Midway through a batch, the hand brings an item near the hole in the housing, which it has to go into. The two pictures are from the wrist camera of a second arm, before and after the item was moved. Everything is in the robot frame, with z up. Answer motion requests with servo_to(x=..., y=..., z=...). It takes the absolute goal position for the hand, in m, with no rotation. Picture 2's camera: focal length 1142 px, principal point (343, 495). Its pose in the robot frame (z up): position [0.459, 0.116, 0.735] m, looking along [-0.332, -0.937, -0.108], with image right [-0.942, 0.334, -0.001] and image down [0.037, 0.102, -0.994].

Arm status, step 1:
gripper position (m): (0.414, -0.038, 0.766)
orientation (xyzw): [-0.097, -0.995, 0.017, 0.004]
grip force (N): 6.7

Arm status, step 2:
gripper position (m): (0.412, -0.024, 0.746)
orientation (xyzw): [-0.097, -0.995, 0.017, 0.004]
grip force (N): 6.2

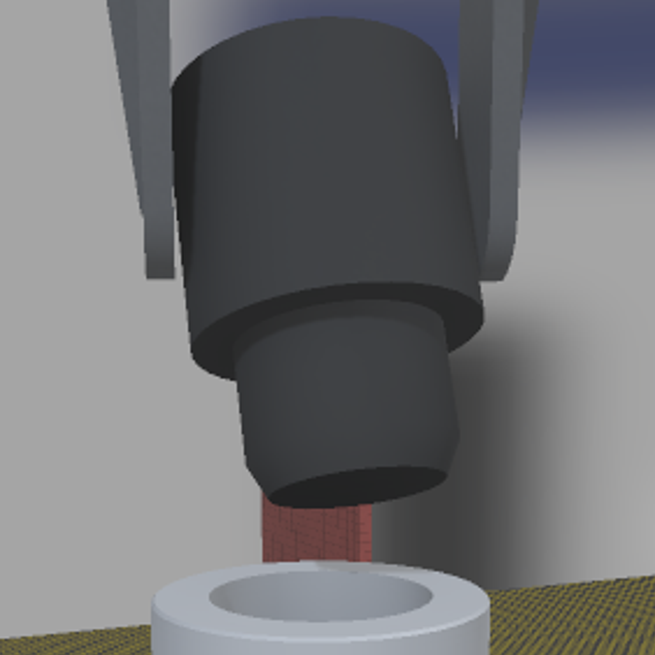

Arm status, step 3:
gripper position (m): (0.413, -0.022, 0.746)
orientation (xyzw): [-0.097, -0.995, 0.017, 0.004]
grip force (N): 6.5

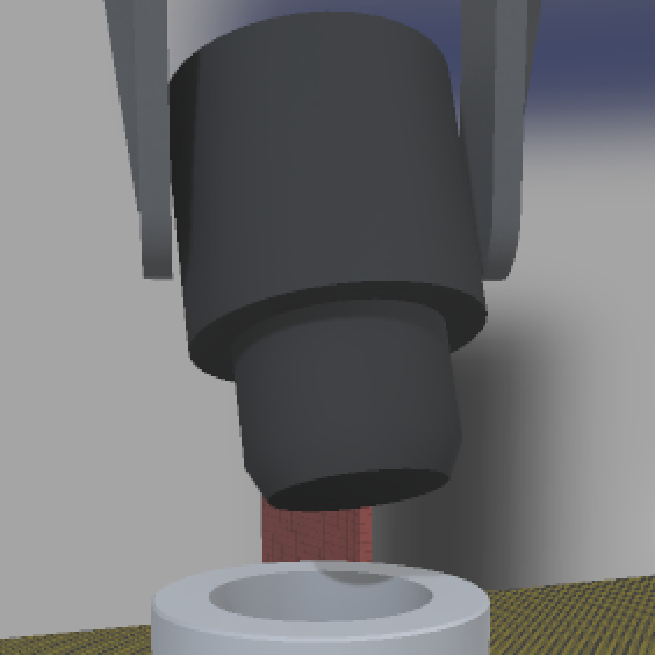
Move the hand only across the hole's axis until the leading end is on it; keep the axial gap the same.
servo_to(x=0.418, y=-0.022, z=0.746)

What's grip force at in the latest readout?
6.5 N
